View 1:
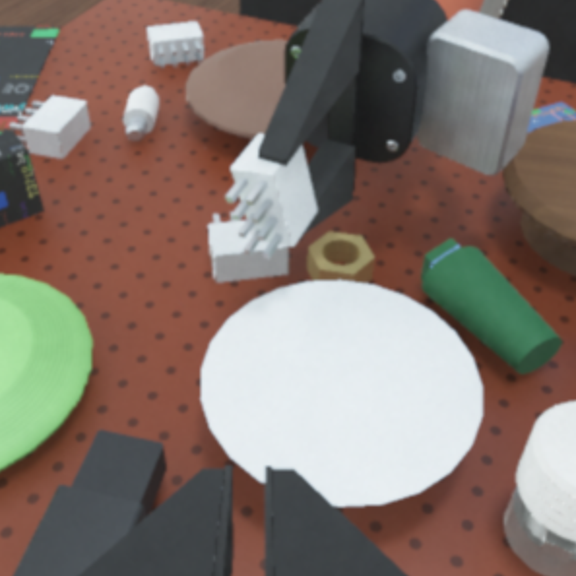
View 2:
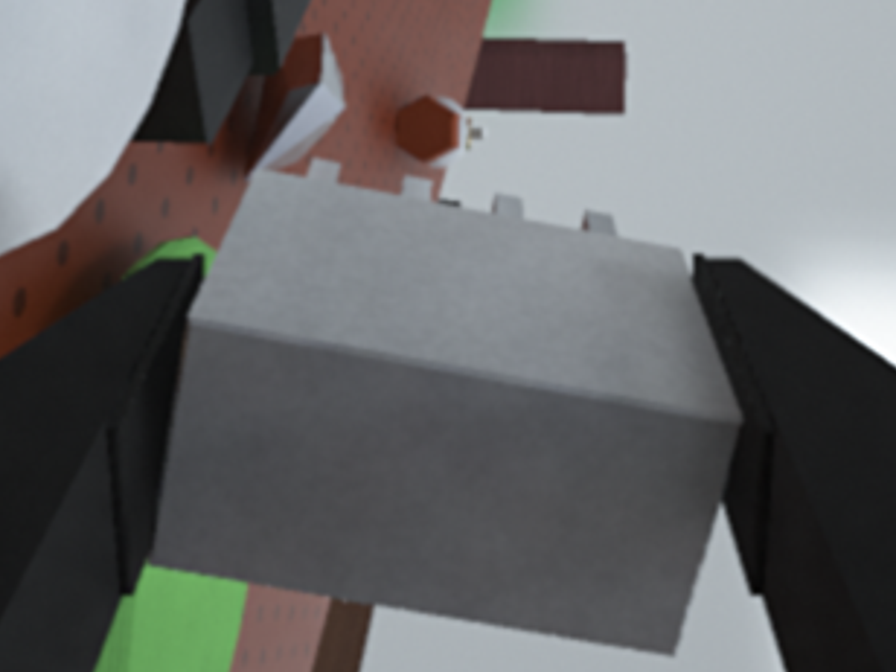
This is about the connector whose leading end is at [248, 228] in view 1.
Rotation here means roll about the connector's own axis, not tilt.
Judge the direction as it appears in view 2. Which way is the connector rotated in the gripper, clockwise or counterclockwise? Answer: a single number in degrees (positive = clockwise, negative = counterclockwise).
12

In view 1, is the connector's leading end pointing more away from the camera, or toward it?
Toward

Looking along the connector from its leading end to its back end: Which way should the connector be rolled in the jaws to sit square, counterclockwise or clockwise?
Clockwise

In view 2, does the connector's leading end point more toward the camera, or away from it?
Away
